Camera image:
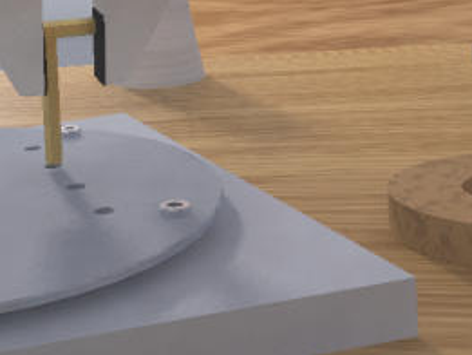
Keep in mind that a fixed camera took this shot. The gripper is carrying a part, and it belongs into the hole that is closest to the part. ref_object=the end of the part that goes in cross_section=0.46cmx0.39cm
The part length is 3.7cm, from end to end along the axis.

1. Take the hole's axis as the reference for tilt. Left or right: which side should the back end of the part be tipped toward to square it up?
Left
